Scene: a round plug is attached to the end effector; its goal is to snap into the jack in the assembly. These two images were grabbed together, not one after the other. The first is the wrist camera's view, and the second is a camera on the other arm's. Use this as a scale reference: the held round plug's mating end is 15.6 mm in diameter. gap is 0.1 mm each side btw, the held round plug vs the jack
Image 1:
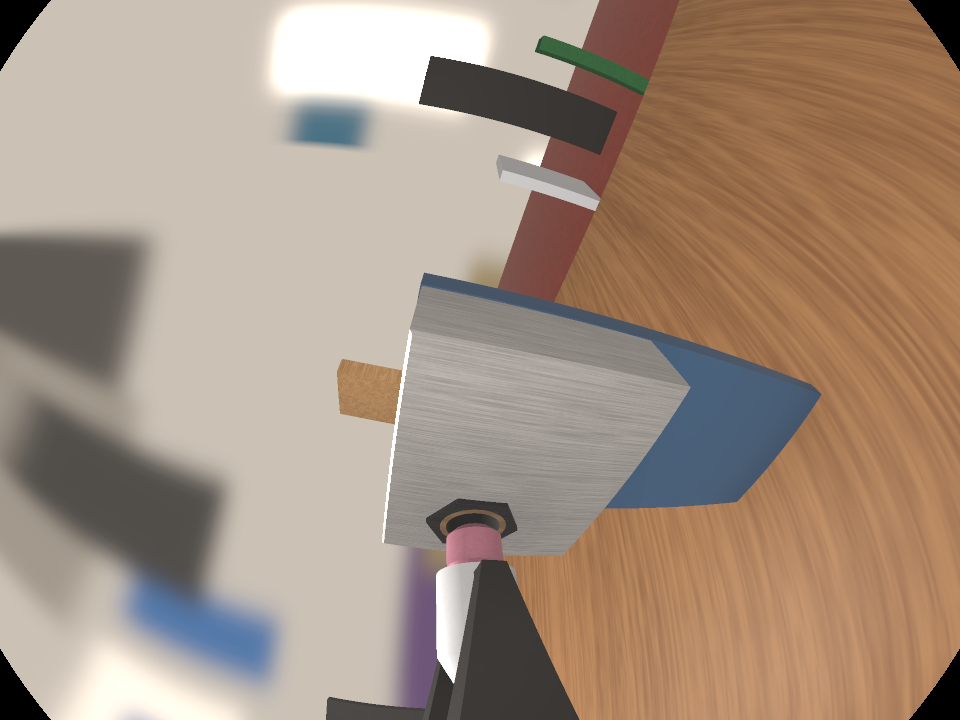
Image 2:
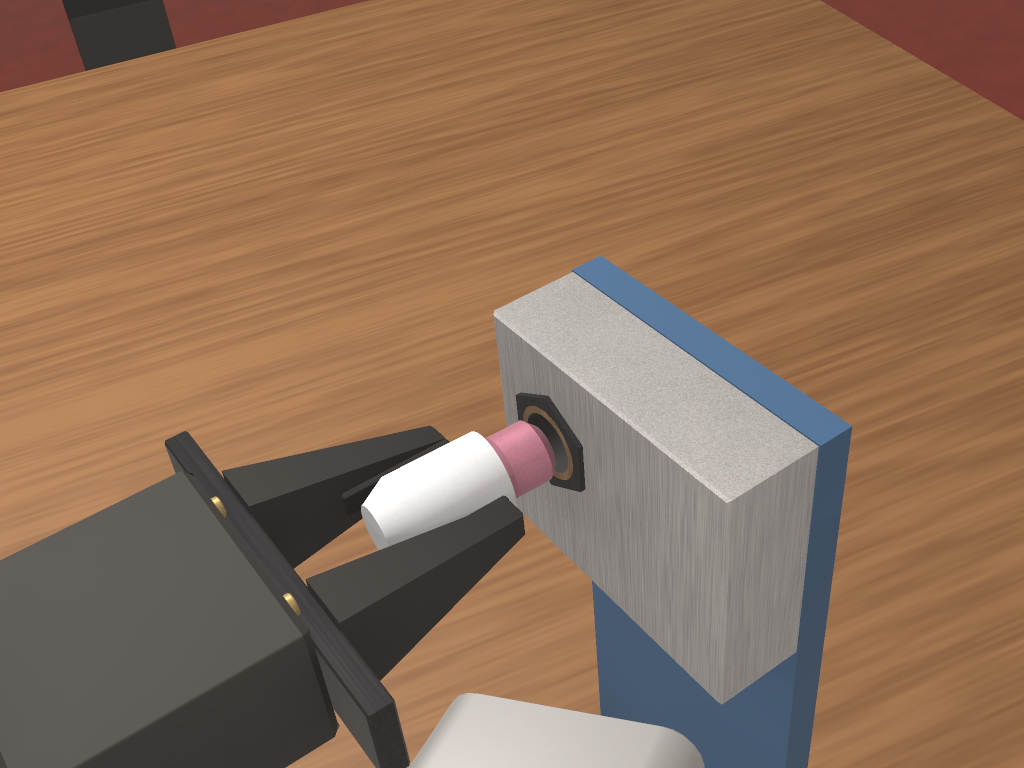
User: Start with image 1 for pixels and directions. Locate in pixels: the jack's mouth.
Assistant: (472, 527)
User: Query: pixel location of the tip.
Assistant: (473, 531)
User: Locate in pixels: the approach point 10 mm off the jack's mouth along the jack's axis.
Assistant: (474, 556)
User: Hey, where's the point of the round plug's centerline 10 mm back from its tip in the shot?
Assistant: (475, 562)
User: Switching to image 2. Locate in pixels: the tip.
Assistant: (542, 446)
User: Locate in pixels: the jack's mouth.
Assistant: (547, 443)
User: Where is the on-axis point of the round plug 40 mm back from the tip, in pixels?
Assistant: (392, 525)
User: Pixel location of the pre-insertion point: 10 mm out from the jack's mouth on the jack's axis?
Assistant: (512, 462)
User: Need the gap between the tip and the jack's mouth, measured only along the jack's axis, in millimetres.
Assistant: 2 mm
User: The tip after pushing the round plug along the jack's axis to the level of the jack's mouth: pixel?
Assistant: (547, 443)
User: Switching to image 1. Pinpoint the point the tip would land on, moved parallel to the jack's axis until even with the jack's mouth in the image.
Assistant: (473, 527)
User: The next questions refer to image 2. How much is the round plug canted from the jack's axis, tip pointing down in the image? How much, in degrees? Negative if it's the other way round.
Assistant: +1
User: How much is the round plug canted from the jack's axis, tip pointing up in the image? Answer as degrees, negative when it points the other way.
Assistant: -1
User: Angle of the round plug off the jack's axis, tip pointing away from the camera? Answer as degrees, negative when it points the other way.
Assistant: -3
